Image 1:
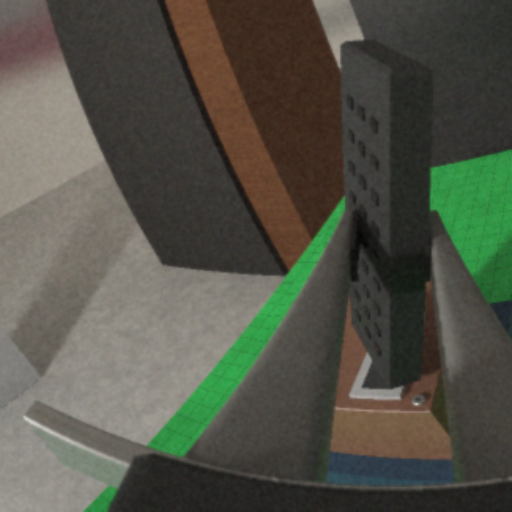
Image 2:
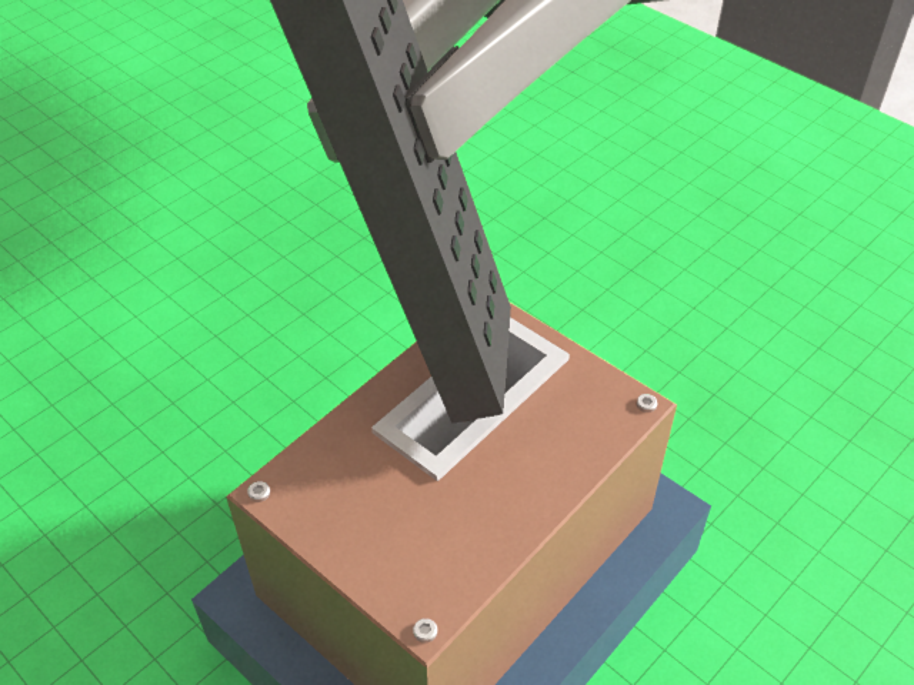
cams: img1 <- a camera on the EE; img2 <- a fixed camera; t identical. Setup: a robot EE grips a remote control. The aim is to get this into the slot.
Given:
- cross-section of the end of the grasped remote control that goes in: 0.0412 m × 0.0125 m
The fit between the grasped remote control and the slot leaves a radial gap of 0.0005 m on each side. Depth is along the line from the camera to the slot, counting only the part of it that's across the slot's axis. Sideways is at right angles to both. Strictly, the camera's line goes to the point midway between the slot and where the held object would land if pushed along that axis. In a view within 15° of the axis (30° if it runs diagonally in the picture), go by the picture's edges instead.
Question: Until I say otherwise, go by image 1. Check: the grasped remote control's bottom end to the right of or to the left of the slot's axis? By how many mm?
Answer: 2.5 mm left
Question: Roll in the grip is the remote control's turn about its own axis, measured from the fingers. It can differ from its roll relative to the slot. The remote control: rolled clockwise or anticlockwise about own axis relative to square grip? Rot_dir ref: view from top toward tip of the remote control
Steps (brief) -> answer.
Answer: Across its tip, its midline runs from (372, 356) to (394, 349)
Square in the fingers, that would run from (371, 353) to (395, 353)
So it's rolled about 23° anticlockwise
Answer: anticlockwise
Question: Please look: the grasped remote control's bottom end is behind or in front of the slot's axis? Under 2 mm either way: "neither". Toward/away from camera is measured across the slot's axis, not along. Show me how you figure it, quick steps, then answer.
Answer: Image 1: tip at (383, 353), slot at (390, 351)
Image 2: tip at (484, 366), slot at (473, 389)
Let g be the gap along the axis, d the offset away from image 1's camera, and s the offset to the right in image 1
s ≈ -2.5 mm
In image 1 it looks 0.7 mm out along the axis: 0.71 g + 0.71 d + 0.01 s = 0.7
In image 2 it looks 5.8 mm out along the axis: 0.63 g - 0.77 d + 0.04 s = 5.8
Solving: g = 4.8 mm, d = -3.8 mm
Answer: in front
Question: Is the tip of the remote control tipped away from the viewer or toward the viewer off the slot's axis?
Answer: away
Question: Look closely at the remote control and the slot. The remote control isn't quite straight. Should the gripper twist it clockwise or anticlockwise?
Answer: clockwise
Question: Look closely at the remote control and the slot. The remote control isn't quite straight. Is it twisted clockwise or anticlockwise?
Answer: anticlockwise
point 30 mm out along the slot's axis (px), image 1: (362, 307)
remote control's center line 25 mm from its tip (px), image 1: (383, 315)
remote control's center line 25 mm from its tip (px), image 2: (453, 286)
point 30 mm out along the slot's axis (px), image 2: (474, 305)
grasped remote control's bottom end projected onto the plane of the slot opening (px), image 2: (484, 378)
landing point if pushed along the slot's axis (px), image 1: (387, 359)
